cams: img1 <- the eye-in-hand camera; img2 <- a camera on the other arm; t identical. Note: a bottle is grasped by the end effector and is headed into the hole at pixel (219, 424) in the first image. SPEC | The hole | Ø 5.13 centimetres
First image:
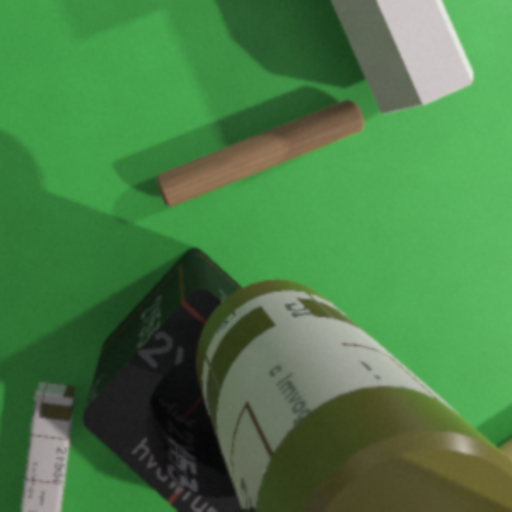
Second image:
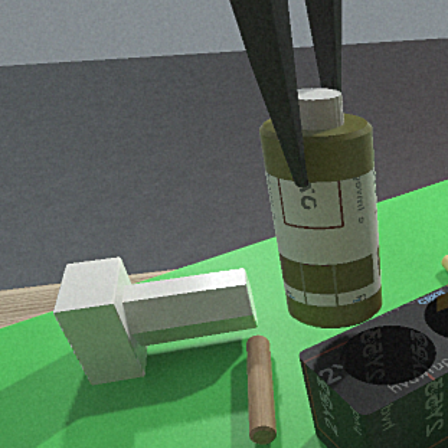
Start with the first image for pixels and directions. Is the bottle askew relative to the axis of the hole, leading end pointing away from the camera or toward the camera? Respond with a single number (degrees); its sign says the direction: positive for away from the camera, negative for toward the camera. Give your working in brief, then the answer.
Leading end at (272, 355)
50 mm back along its center line: (332, 444)
If it were straight, that would be at (308, 444)
The difference has a component of 6.3 px away from the camera
At about 4.2 px/mm, that's 6.3 / 4.2 = 1.5 mm
Its back end leans asin(1.5 / 50) = 2° that way, so its leading end points toward the camera
So: -2

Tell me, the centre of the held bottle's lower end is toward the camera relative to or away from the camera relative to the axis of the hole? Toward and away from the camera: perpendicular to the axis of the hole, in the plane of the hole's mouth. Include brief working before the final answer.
The first image: leading end at (272, 355), hole at (219, 424)
The second image: leading end at (335, 307), hole at (388, 353)
Let g be the gap along the axis, d the offset away from the first image's camera, and s the offset to the right in the first image
s ≈ 23.0 mm
In the first image it looks -17.0 mm out along the axis: 0.48 g + 0.87 d - 0.09 s = -17.0
In the second image it looks 27.0 mm out along the axis: 0.79 g - 0.01 d + 0.62 s = 27.0
Solving: g = 15.8 mm, d = -25.9 mm
So: toward

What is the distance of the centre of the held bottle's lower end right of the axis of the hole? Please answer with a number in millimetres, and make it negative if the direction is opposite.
23.0

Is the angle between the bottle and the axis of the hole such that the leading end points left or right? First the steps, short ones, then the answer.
Leading end at (272, 355)
50 mm back along its center line: (332, 444)
If it were straight, that would be at (308, 444)
The difference has a component of 23.6 px right
At about 4.2 px/mm, that's 23.6 / 4.2 = 5.6 mm
Its back end leans asin(5.6 / 50) = 6° that way, so its leading end points left
So: left

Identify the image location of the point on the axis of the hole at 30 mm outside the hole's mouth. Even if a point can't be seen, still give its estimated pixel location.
(227, 478)

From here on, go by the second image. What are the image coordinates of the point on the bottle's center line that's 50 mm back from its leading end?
(325, 215)

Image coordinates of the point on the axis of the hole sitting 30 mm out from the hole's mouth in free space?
(384, 306)

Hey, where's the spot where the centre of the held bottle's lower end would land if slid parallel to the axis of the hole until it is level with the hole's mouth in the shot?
(339, 331)

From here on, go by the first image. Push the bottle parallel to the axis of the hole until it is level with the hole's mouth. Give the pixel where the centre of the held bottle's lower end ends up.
(264, 335)

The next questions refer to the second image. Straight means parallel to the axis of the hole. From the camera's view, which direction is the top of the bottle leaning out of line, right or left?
Right
